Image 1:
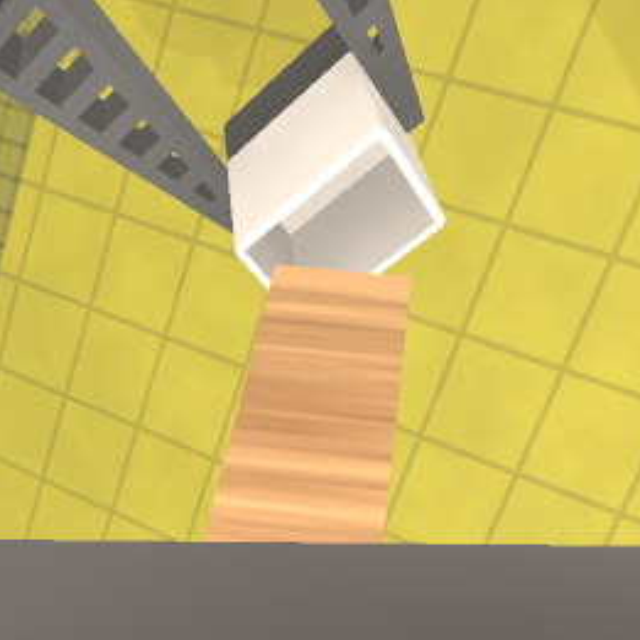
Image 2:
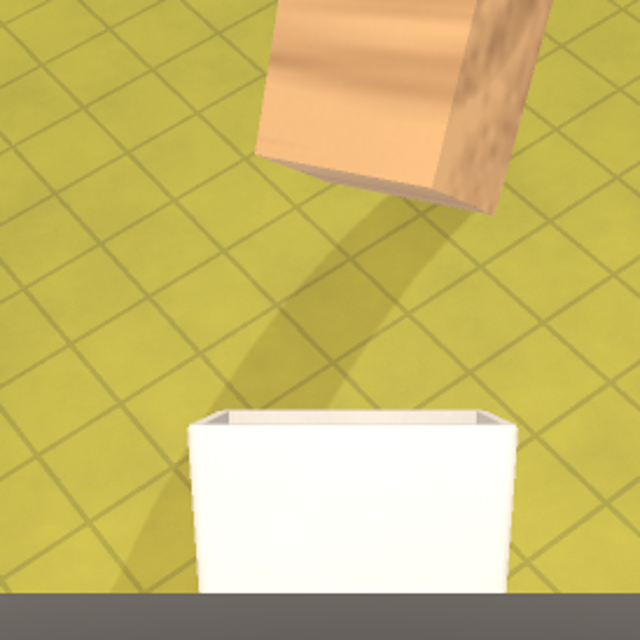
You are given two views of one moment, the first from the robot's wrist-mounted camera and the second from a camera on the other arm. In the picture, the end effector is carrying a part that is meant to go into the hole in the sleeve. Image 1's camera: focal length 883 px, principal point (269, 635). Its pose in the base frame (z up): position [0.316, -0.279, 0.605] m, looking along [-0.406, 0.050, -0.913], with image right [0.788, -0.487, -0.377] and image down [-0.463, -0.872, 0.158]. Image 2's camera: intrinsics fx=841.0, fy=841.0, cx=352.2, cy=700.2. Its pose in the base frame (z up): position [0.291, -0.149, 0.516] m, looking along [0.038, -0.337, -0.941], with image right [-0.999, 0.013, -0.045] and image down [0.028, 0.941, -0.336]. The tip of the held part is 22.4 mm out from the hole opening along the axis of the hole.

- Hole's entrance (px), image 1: (339, 236)
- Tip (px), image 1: (340, 300)
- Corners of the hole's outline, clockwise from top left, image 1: (243, 251), (379, 137), (436, 222), (305, 321)
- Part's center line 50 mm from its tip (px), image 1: (302, 516)
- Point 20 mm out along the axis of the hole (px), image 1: (354, 292)
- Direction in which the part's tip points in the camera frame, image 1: [0.15, -0.81, 0.56]
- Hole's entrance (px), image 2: (352, 417)
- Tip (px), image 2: (373, 184)
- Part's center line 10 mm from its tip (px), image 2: (398, 65)
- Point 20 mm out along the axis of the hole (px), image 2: (352, 214)
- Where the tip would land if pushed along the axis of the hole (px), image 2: (371, 418)
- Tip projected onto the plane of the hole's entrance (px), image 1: (326, 237)
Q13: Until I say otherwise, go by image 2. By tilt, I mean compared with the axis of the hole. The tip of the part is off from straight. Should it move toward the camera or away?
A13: toward
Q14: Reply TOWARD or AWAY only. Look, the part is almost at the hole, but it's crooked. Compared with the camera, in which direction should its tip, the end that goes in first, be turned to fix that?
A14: TOWARD
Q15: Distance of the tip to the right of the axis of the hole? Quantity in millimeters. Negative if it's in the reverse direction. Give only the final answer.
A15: 2
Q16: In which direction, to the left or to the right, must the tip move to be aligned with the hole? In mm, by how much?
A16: Left, 2 mm
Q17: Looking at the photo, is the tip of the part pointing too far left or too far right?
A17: It's pointing too far left.
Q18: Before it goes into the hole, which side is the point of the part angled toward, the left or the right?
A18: It's angled toward the left.
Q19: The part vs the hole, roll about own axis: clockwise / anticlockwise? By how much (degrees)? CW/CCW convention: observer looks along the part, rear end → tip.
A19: Clockwise, 39°
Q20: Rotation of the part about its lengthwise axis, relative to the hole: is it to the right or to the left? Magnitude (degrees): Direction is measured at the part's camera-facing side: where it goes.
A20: Left, 39°
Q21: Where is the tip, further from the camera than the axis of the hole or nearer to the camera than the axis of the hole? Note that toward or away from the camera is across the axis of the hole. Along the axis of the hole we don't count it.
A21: Nearer
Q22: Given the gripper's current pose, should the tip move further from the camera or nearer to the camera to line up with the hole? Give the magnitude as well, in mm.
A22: Further, 2 mm
